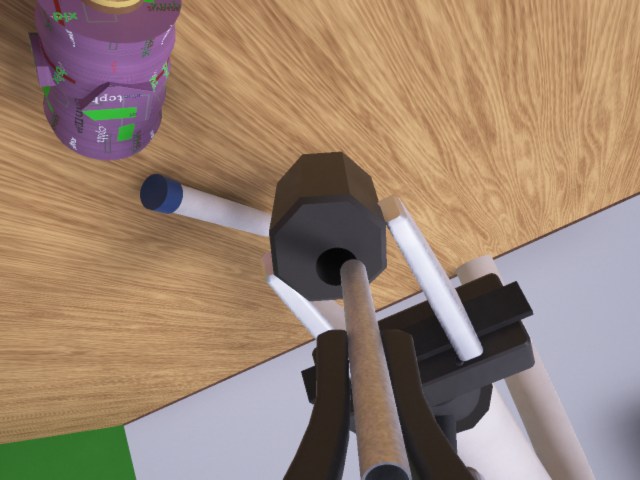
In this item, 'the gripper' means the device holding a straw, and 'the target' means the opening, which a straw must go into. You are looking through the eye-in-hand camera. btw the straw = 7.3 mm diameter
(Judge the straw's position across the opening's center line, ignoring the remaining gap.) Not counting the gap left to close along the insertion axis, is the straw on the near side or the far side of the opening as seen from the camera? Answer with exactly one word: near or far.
near

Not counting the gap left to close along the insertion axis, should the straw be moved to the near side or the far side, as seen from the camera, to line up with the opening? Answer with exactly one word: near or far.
far

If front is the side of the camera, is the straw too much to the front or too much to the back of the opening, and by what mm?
Too much to the front, 1.2 mm.

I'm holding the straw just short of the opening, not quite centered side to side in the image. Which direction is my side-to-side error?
Rightward.

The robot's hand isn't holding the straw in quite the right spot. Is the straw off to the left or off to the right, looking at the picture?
It's off to the right.

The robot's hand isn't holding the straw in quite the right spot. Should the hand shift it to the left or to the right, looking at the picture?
It should shift it to the left.

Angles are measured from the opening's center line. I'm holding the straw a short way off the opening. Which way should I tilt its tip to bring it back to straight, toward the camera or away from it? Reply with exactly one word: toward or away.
toward

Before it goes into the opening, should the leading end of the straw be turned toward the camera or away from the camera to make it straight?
toward
